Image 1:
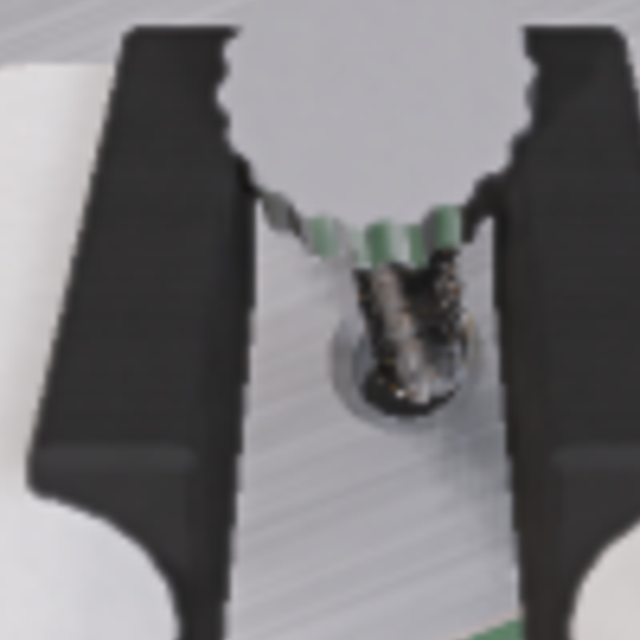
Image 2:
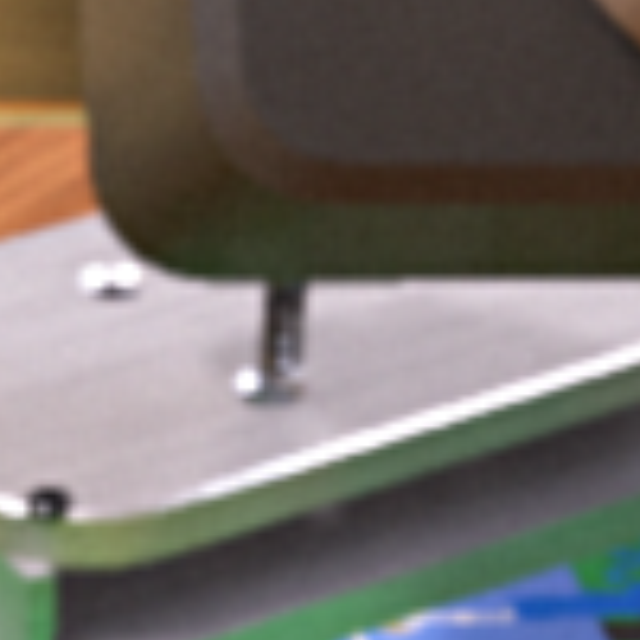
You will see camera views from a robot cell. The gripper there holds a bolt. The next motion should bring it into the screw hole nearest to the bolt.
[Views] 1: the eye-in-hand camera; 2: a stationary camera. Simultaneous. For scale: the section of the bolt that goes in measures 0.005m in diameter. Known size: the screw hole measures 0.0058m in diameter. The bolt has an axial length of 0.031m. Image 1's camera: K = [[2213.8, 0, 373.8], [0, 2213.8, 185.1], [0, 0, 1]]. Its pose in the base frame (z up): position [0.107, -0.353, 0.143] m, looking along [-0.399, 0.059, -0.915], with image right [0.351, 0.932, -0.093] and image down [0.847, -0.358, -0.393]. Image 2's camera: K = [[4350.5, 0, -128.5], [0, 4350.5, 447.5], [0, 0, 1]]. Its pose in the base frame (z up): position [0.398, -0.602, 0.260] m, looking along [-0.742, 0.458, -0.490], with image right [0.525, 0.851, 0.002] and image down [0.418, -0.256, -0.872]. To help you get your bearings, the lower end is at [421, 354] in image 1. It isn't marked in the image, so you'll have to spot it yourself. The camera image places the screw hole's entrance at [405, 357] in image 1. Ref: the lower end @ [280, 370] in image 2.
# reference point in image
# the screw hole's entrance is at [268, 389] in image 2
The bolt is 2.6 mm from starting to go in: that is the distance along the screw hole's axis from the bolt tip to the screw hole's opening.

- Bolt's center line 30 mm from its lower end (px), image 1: [376, 89]
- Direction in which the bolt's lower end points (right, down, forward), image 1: [0.08, 0.41, 0.91]
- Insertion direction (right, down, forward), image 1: [0.09, 0.39, 0.92]
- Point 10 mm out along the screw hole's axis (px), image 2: [273, 307]
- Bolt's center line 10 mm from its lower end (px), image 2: [286, 287]
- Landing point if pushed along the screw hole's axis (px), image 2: [279, 391]
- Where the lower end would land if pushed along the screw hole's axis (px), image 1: [424, 370]

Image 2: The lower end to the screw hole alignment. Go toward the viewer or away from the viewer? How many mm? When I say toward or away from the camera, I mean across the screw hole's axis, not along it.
Away, 0.4 mm
